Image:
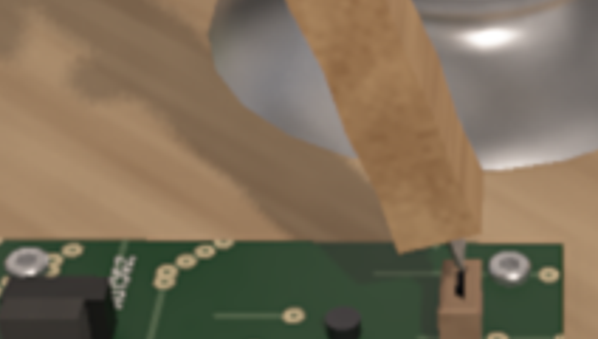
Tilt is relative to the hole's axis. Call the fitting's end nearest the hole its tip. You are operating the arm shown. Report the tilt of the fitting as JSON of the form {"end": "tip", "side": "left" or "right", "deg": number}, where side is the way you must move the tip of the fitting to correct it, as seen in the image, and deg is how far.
{"end": "tip", "side": "left", "deg": 17}

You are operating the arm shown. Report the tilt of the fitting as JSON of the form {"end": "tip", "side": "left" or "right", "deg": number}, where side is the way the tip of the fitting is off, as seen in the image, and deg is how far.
{"end": "tip", "side": "right", "deg": 17}

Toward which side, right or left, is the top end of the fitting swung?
left
